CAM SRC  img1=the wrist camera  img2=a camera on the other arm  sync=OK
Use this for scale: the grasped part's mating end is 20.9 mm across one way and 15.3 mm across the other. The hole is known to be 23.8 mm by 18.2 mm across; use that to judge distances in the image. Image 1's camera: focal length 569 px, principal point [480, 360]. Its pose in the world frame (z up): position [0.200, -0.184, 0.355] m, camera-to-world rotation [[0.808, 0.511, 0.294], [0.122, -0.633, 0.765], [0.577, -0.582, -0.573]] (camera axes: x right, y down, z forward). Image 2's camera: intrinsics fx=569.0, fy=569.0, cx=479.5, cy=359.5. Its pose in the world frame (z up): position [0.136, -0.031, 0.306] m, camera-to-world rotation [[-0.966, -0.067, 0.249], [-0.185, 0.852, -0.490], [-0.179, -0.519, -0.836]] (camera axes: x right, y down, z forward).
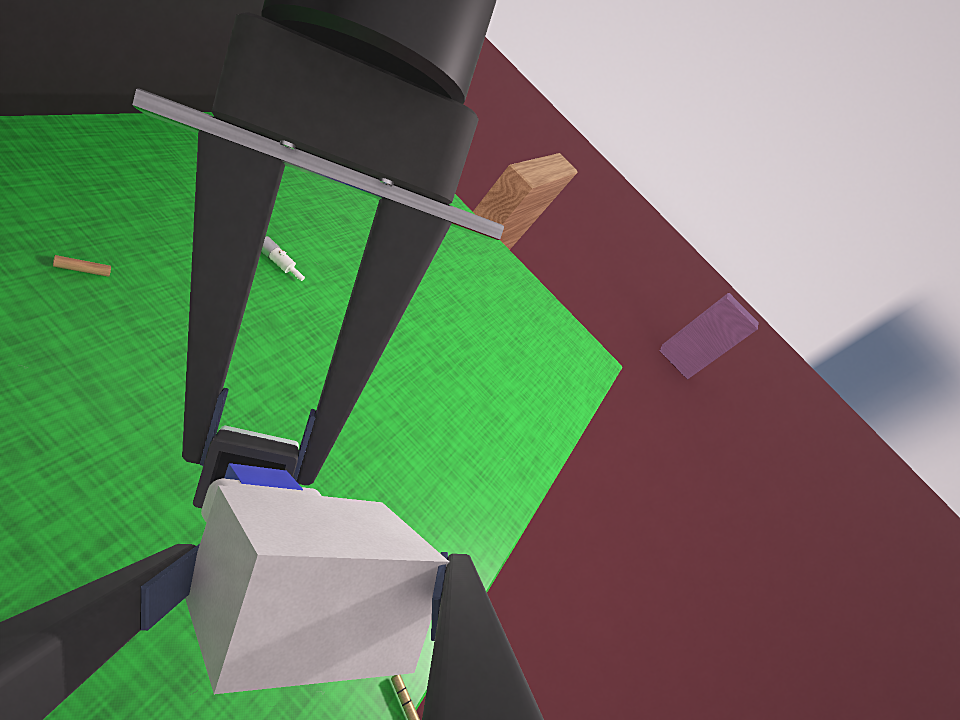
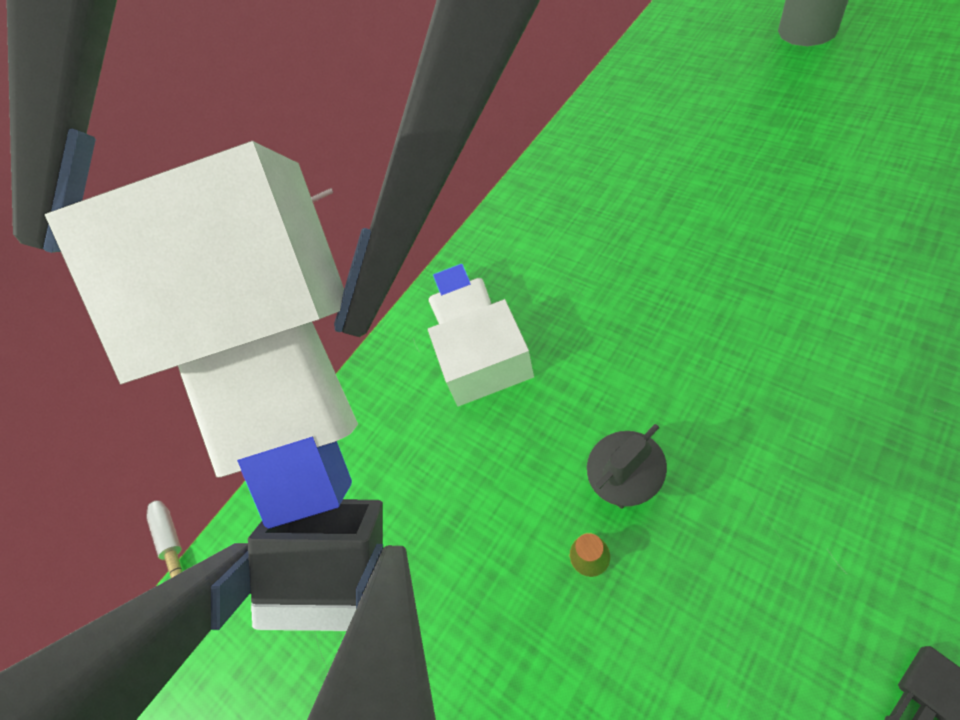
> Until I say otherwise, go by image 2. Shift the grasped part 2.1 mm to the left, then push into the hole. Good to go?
No. That move goes the wrong way. Swing the grasped part's tail end 18° to the right and 6° nearer to the camera, pivoting on its tip. Shift the grasped part 2.1 mm to the right. Then push it straight in.

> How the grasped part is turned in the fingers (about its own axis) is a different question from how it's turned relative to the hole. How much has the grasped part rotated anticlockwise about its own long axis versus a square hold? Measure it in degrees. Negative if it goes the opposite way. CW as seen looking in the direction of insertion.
-19
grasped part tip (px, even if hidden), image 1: [251, 486]
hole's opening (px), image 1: [246, 481]
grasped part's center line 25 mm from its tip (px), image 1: [270, 513]
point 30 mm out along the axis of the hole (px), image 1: [236, 509]
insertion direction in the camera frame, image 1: [-0.29, -0.09, 0.95]
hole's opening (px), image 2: [320, 517]
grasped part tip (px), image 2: [311, 505]
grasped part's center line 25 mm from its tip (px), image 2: [278, 422]
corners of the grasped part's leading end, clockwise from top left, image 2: [287, 504], [351, 485], [338, 507], [268, 528]
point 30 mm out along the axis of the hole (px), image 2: [316, 412]
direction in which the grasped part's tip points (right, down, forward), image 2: [0.31, 0.94, 0.17]
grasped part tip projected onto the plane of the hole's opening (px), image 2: [311, 517]
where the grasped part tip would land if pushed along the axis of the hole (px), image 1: [252, 483]
